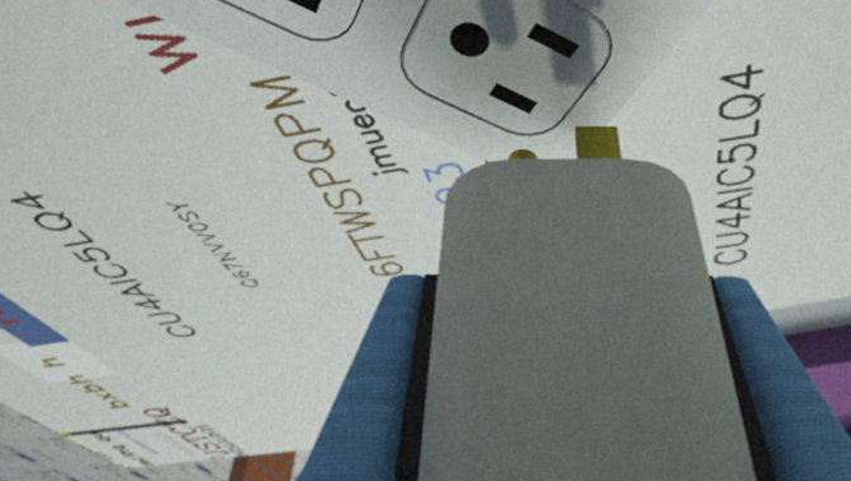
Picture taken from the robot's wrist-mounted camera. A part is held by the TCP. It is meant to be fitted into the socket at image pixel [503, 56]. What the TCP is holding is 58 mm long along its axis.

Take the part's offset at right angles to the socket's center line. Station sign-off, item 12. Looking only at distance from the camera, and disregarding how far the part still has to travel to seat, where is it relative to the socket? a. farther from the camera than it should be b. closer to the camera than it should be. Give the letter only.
a

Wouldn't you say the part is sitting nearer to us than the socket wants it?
No

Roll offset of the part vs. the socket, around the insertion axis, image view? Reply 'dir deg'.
ccw 28

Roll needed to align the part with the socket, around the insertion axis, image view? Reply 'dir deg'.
cw 28

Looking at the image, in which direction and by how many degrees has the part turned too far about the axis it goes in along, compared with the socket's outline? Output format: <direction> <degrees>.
counterclockwise 28

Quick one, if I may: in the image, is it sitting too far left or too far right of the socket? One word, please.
right

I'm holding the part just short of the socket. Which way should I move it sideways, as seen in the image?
Left.

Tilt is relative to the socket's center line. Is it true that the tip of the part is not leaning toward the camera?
No

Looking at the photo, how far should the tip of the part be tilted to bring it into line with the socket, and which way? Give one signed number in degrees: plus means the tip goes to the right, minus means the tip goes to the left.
4°

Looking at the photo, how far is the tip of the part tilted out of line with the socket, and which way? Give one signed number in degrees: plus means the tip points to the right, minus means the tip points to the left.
-4°

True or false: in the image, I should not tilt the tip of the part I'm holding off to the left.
True
